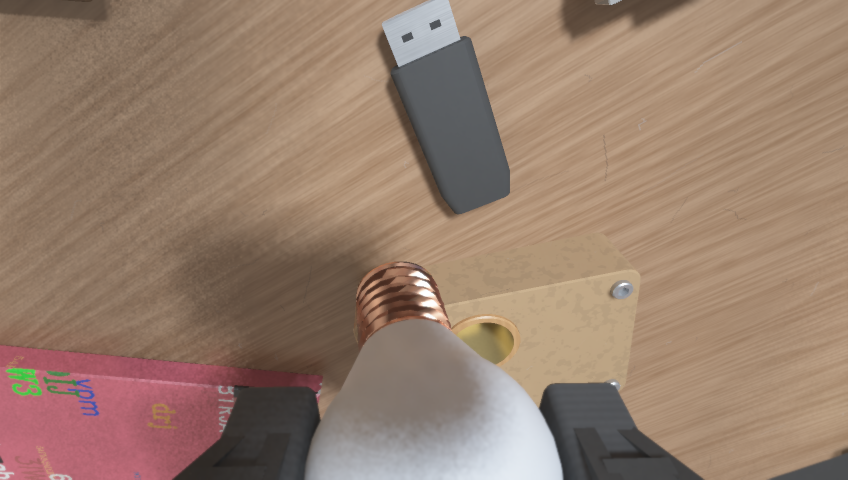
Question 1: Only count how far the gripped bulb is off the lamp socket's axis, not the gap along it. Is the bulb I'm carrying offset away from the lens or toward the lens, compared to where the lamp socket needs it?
It's offset toward the lens.

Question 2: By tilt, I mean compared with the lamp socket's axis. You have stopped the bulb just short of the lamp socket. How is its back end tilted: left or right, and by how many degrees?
Right, 6°

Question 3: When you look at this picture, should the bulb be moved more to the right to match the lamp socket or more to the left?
right
